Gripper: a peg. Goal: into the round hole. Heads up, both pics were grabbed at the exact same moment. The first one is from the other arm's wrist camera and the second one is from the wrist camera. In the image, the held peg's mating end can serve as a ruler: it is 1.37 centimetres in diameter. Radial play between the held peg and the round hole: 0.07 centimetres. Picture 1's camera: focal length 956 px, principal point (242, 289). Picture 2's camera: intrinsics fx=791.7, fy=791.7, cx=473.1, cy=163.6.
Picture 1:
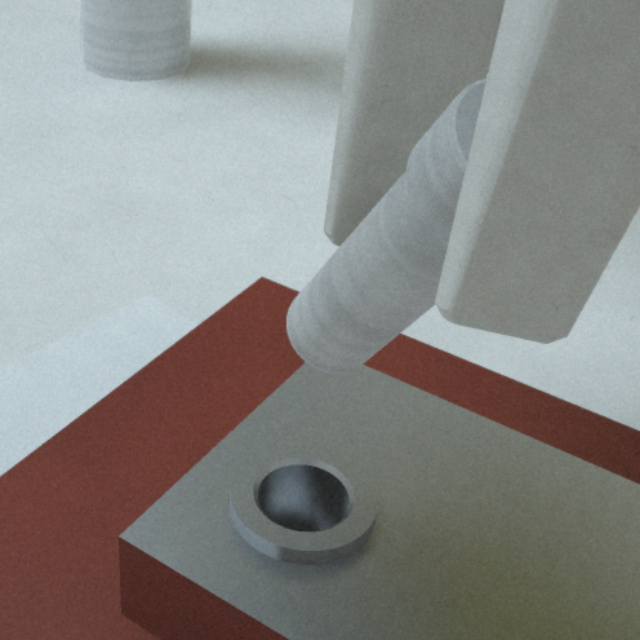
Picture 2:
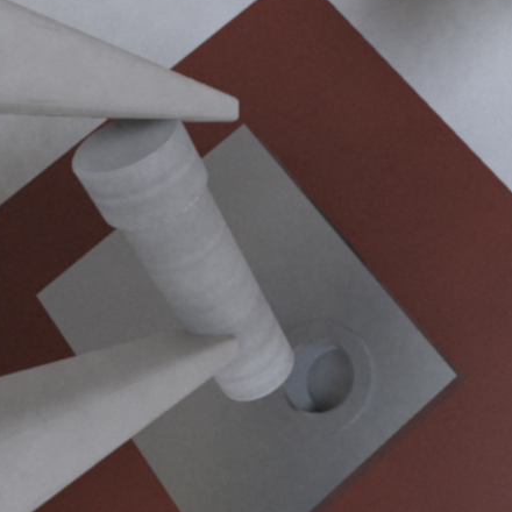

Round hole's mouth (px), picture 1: (303, 493)
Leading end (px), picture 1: (330, 328)
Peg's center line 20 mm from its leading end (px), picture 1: (388, 273)
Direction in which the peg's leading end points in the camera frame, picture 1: [-0.29, 0.39, 0.87]
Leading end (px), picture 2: (257, 368)
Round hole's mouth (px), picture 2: (317, 377)
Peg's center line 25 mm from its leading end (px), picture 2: (201, 271)
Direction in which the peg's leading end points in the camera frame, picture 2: [0.20, 0.78, 0.59]
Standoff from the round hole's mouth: 33 mm
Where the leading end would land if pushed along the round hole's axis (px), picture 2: (311, 378)
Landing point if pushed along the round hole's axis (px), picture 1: (310, 491)
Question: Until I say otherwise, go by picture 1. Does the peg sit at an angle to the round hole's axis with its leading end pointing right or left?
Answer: Left
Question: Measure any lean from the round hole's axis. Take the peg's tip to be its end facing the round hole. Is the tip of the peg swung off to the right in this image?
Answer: No.
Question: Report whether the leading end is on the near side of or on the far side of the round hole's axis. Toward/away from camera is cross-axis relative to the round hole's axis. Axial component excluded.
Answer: Far side
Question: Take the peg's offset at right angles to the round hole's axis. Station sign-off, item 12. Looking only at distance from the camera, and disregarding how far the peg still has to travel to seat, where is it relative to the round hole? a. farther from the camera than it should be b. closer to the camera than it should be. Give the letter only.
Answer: a
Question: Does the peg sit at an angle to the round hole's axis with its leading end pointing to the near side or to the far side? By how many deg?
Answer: 30° to the far side
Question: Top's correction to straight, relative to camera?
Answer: 30° away from the camera.
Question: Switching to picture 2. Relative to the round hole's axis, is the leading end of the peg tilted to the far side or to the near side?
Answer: Near side
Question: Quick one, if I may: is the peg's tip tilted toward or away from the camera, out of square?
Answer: Toward
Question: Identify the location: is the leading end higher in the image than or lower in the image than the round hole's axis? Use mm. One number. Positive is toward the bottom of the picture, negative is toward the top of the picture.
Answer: 0
